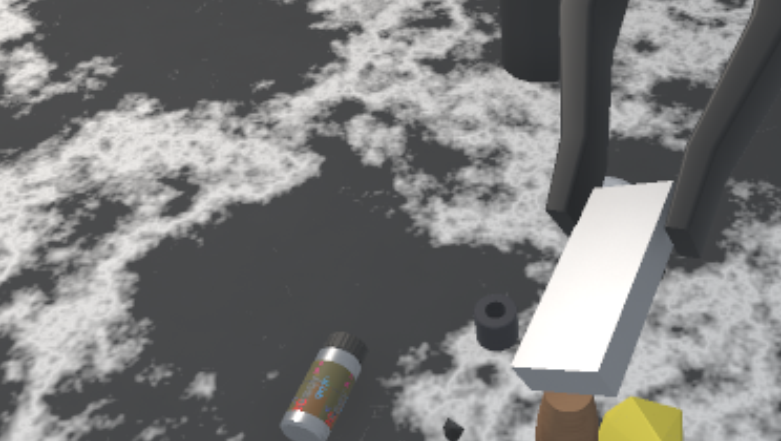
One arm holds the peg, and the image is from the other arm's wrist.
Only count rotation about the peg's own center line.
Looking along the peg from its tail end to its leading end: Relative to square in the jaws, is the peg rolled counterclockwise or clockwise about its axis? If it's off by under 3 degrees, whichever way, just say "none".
clockwise

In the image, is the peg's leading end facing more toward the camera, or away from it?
toward

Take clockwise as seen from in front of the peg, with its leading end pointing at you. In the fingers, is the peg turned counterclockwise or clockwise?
counterclockwise

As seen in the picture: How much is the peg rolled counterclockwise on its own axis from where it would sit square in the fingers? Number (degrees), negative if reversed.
17

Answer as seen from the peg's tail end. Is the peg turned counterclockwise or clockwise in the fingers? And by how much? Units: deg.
clockwise, 17 degrees
